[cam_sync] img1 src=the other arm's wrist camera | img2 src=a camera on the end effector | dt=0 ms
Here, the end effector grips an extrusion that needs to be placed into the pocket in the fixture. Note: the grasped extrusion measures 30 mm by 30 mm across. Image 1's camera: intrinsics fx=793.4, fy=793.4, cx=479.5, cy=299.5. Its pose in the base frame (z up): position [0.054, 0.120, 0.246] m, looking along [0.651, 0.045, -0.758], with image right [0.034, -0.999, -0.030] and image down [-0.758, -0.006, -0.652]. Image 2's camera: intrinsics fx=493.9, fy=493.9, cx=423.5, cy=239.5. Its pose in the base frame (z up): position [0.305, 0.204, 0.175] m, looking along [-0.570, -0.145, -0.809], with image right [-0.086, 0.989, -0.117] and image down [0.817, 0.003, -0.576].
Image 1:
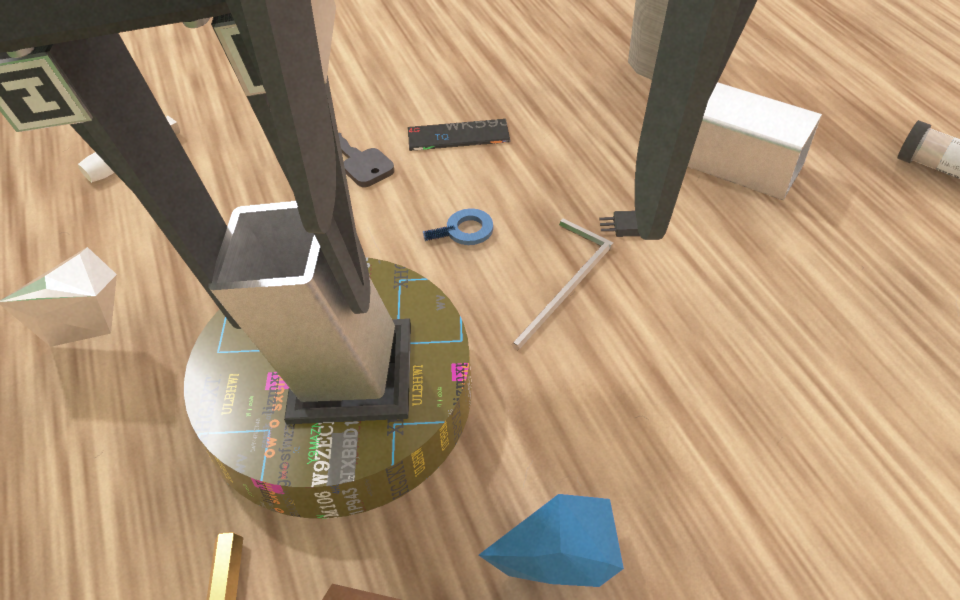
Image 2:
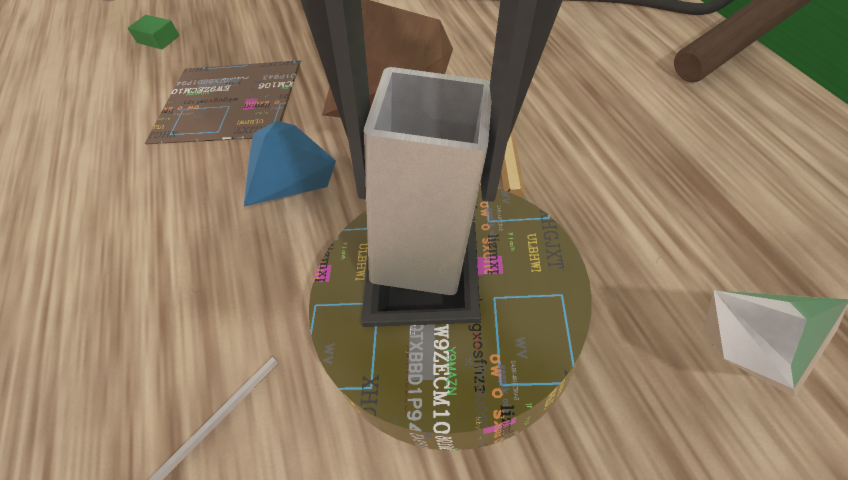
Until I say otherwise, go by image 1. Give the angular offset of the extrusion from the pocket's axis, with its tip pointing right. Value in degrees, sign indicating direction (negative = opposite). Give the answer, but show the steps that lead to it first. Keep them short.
Tip at (347, 360)
50 mm back along its center line: (288, 270)
If it were straight, that would be at (320, 258)
The difference has a component of 34.1 px left
At about 3.54 px/mm, that's 34.1 / 3.54 = 9.6 mm
Its rear end leans asin(9.6 / 50) = 11° that way, so its tip points right
So: 11

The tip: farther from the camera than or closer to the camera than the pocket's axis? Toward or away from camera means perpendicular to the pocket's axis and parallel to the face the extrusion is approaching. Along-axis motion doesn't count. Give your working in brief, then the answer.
Image 1: tip at (347, 360), pocket at (350, 365)
Image 2: tip at (418, 254), pocket at (421, 269)
Let g be the gap along the axis, d the offset away from image 1's camera, and s the offset to the right in image 1
s ≈ -0.4 mm
In image 1 it looks 1.9 mm out along the axis: 0.61 g + 0.79 d = 1.9
In image 2 it looks 5.4 mm out along the axis: 0.54 g - 0.84 d - 0.05 s = 5.4
Solving: g = 6.2 mm, d = -2.4 mm
So: Closer

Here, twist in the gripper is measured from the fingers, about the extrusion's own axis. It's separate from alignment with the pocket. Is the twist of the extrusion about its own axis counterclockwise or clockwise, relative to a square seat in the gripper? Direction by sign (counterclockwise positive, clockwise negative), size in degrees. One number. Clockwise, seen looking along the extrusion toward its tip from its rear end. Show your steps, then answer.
Across its tip, its midline runs from (305, 363) to (389, 358)
Square in the fingers, that would run from (305, 367) to (390, 354)
So it's rolled about 7° clockwise
So: -7

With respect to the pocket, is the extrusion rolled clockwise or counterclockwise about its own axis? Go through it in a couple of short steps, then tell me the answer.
Across its tip, its midline runs from (305, 363) to (389, 358)
Matched to the pocket, that would run from (305, 367) to (390, 354)
So it's rolled about 7° clockwise
So: Clockwise

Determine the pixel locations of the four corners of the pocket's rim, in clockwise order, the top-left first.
(310, 333), (395, 329), (392, 400), (300, 405)

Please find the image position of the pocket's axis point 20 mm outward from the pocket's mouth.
(340, 329)

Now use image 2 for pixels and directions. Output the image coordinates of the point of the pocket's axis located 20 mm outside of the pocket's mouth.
(413, 237)

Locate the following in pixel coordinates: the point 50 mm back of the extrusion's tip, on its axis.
(428, 143)

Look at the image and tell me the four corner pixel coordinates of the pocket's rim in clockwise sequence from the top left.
(382, 237), (462, 232), (464, 305), (376, 308)

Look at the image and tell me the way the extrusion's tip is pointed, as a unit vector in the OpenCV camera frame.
[-0.07, 0.63, 0.77]

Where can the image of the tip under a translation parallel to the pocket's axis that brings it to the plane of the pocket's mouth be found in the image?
(420, 263)

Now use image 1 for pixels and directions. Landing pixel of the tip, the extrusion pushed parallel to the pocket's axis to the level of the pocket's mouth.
(350, 371)
